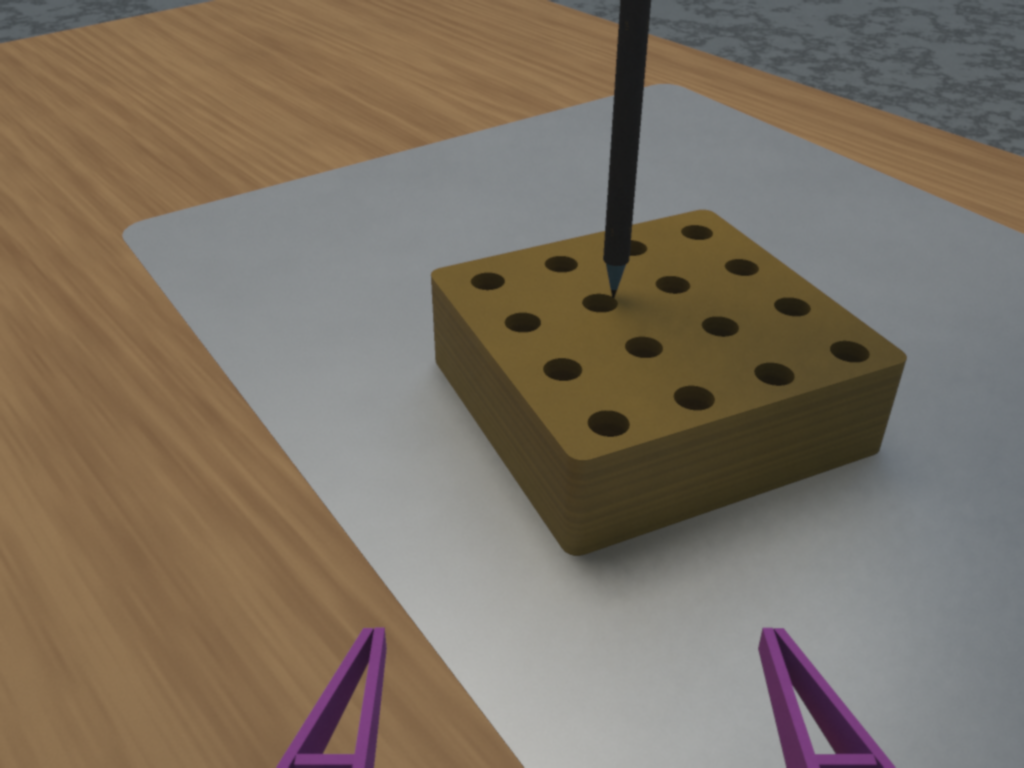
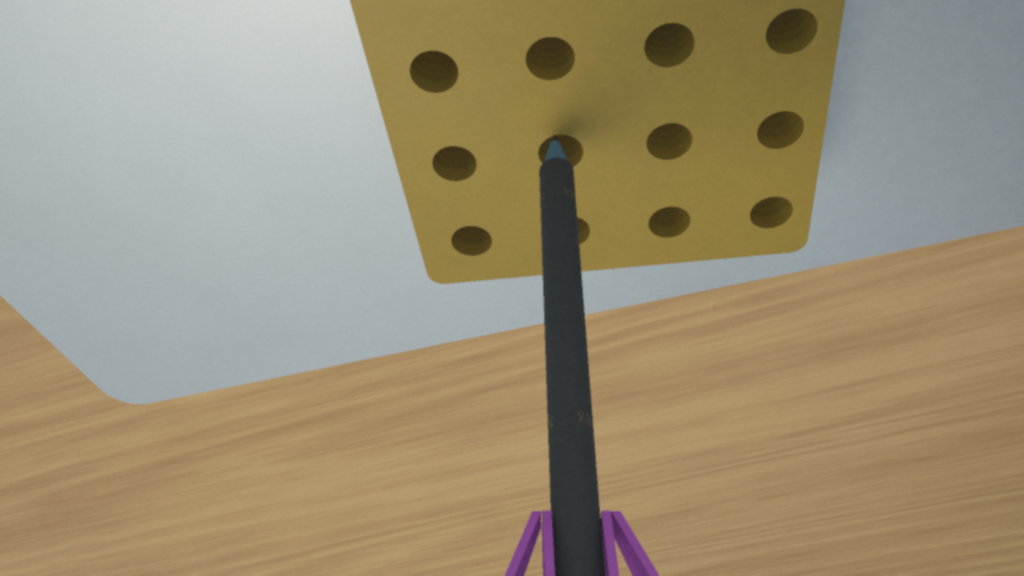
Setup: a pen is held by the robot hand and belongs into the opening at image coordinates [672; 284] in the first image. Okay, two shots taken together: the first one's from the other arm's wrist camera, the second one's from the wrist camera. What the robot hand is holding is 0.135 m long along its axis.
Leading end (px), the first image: (613, 297)
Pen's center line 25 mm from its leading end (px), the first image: (618, 229)
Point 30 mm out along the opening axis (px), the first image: (682, 203)
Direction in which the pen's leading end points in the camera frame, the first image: [0.00, 0.80, 0.60]
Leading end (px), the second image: (554, 136)
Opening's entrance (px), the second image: (550, 58)
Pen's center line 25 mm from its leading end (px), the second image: (557, 200)
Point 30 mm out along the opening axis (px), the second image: (554, 135)
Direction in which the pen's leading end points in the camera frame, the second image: [0.00, -0.72, 0.69]
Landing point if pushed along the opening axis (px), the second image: (554, 135)
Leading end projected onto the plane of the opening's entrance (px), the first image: (613, 297)

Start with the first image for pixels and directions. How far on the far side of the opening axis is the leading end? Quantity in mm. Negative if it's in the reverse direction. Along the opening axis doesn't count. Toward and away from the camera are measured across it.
-11.4

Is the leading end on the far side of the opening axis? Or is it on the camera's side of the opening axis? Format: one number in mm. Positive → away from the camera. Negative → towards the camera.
-11.4

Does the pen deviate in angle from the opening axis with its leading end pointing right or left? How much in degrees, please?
0°
